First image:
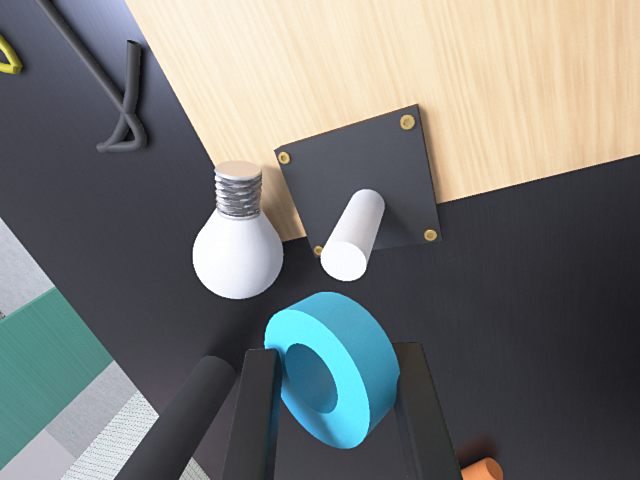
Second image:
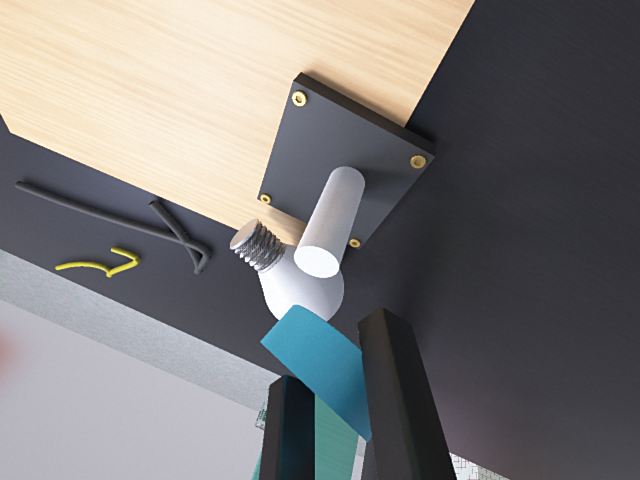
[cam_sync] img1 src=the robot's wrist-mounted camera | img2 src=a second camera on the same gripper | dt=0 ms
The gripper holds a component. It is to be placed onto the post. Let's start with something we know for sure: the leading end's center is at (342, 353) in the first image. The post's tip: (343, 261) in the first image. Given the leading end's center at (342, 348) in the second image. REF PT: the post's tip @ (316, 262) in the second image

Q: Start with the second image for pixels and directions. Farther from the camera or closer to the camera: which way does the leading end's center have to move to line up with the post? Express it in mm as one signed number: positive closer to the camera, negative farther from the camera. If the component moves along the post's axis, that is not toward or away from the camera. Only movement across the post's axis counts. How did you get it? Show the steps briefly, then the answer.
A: The second image: leading end at (342, 348), post at (316, 262)
The first image: leading end at (342, 353), post at (343, 261)
Let g be the gap along the axis, d the offset away from the second image's camera, and s the offset to the right in the second image
s ≈ 19.3 mm
In the second image it looks 25.1 mm out along the axis: 0.8 g + 0.6 d - 0.06 s = 25.1
In the first image it looks 12.9 mm across the axis (right is positive): -0.65 d + 0.76 s = 12.9
Solving: g = 30.8 mm, d = 2.7 mm
=> +2.7
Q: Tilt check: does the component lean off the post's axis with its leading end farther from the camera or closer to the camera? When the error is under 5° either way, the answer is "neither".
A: closer
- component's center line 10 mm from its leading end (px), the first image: (324, 367)
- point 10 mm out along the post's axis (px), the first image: (337, 275)
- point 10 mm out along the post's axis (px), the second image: (308, 281)
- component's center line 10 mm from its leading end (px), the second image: (324, 371)
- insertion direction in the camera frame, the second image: [0.28, -0.70, 0.66]
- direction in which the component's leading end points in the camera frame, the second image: [0.64, -0.69, 0.34]
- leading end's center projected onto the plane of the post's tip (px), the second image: (359, 280)
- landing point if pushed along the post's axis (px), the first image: (359, 298)
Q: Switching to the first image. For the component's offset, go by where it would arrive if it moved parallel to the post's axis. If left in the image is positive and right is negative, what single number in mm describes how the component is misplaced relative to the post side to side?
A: -11.7 mm
